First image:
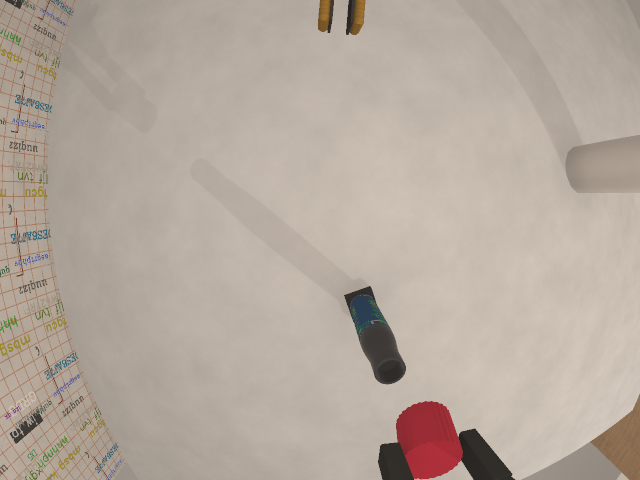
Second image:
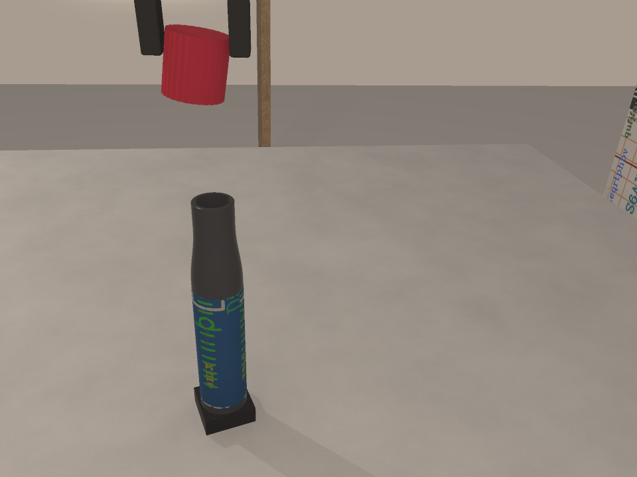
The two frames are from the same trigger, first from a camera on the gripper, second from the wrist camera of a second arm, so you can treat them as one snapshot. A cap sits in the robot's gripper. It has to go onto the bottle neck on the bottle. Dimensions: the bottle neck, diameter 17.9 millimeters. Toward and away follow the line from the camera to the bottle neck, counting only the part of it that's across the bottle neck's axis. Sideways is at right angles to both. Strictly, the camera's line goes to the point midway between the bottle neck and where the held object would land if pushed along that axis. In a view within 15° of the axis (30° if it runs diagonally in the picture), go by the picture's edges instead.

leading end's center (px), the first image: (423, 421)
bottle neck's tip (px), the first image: (390, 371)
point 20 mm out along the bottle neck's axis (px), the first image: (399, 392)
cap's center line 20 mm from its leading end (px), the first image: (430, 455)
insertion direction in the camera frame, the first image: [0.00, -0.11, 0.99]
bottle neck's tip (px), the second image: (212, 200)
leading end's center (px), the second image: (193, 95)
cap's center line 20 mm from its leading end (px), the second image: (197, 41)
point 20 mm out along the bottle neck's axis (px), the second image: (210, 154)
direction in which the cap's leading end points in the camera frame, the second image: [-0.19, 0.87, 0.45]
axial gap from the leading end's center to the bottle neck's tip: 43.3 mm
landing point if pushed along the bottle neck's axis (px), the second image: (200, 200)
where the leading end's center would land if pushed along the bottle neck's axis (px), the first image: (399, 370)
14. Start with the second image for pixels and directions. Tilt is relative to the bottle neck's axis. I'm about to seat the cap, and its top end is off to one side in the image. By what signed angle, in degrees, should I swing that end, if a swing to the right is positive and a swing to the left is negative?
-9°
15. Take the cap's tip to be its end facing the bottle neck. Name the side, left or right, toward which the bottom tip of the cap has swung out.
left
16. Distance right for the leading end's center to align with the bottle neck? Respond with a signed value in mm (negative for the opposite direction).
5.0
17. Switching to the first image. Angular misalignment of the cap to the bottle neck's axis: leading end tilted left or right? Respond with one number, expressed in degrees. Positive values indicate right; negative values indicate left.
8
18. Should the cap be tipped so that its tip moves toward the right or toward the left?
Its tip should move toward the left.
